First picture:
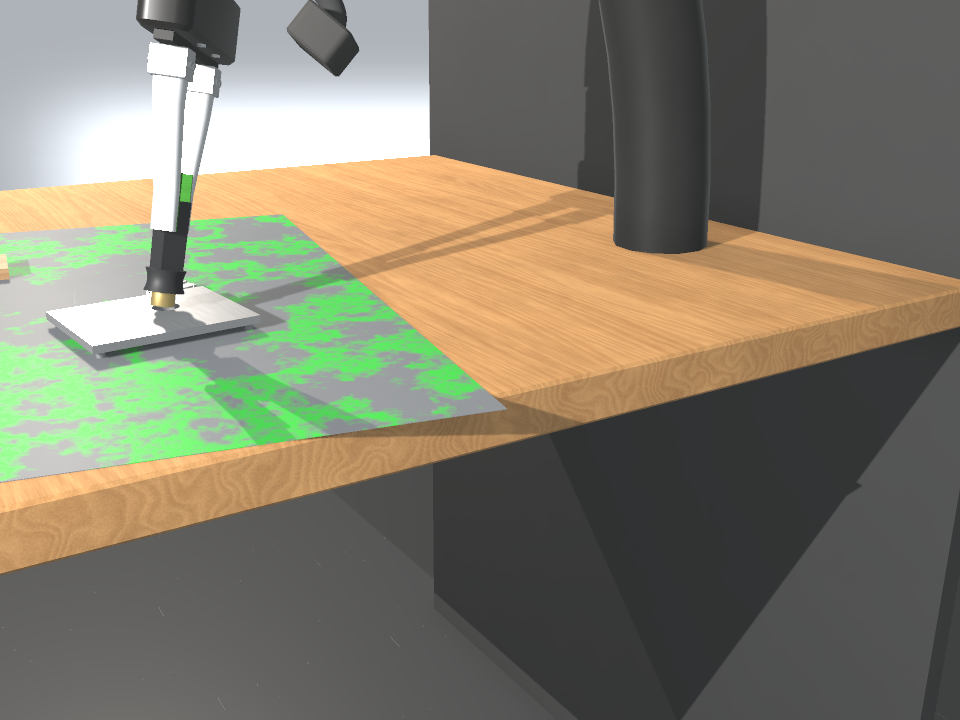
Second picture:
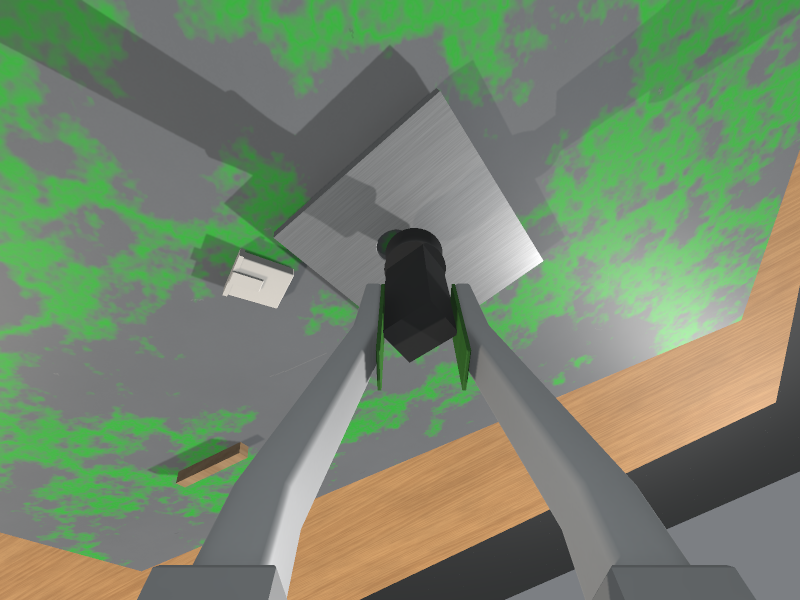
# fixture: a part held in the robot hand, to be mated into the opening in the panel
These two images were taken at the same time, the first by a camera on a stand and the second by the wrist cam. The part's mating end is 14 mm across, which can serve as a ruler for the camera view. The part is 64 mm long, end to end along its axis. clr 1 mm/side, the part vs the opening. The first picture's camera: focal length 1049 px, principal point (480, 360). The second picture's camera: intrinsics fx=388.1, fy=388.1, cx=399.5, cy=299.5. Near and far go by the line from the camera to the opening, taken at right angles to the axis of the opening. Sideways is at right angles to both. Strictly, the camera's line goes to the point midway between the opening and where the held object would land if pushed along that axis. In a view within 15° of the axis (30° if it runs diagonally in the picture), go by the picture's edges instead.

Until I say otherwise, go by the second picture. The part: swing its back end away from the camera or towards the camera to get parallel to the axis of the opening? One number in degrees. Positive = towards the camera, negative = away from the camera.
-12

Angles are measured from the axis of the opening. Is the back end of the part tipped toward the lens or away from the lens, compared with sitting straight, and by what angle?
Toward the lens, 12°
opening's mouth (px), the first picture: (165, 306)
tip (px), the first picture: (162, 306)
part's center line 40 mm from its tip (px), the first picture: (169, 240)
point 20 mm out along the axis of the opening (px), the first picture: (162, 275)
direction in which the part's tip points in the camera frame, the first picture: [-0.14, 0.99, 0.11]
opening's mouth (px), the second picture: (394, 246)
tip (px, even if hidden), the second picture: (413, 246)
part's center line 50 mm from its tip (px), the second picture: (417, 307)
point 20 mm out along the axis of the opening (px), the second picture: (404, 271)
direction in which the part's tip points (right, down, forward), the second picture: [0.00, -0.52, 0.85]
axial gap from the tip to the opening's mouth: 2.8 mm
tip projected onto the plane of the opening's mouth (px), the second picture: (411, 243)
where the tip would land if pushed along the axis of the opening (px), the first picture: (162, 310)
